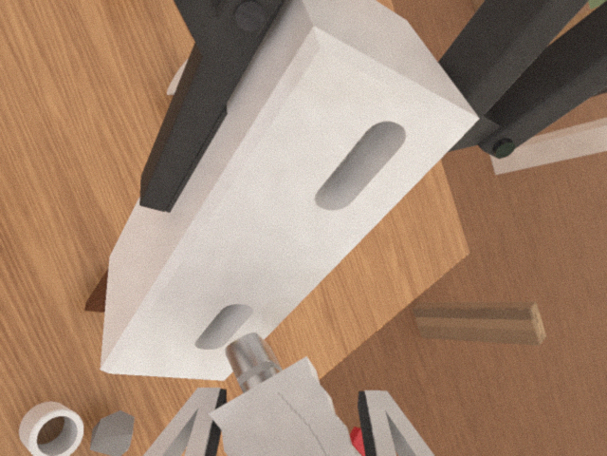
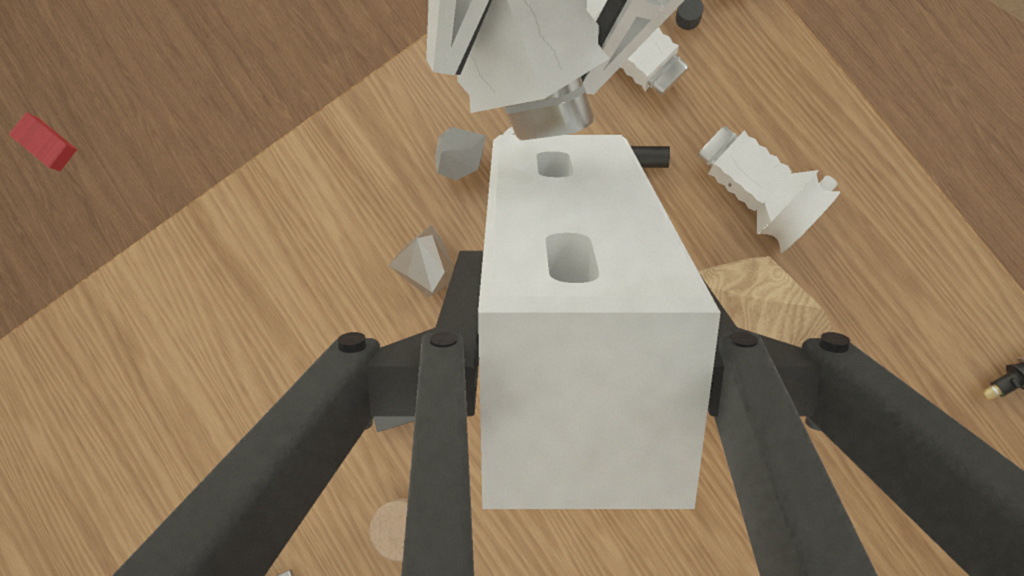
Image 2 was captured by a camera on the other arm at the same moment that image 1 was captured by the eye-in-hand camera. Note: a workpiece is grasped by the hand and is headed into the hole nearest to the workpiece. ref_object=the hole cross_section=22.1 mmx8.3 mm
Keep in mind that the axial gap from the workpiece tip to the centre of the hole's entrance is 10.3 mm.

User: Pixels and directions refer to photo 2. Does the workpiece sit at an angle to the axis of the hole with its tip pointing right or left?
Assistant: Right

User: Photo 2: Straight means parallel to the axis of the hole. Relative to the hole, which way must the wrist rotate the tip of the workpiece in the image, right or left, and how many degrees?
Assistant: Left, 22 degrees

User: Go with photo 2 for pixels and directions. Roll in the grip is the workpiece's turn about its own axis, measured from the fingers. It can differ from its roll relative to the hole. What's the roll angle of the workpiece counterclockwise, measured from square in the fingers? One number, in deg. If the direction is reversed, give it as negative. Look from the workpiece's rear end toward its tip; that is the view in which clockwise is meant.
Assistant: 8

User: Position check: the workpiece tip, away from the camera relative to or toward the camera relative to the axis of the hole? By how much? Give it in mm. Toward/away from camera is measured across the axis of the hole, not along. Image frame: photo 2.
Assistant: Toward, 9.6 mm

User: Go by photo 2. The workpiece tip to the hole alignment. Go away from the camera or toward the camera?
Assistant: Away

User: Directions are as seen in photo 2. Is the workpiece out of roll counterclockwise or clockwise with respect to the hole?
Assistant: Counterclockwise

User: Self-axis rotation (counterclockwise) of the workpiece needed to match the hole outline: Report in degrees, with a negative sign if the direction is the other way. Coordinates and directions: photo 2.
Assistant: -45
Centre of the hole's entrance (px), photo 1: (223,328)
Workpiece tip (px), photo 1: (247,347)
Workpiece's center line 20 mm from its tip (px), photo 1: (289,431)
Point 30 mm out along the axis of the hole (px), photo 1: (235,454)
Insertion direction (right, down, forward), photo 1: [-0.20, -0.74, 0.64]
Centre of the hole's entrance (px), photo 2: (554,163)
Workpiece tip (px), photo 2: (555,130)
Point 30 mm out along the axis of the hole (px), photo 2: (557,32)
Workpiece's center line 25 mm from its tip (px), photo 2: (513,20)
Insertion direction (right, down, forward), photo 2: [0.00, 0.90, 0.43]
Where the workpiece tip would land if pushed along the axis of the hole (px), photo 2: (554,175)
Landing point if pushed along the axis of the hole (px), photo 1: (242,308)

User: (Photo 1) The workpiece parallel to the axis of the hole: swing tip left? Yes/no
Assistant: No

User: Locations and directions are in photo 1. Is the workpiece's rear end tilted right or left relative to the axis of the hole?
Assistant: Right
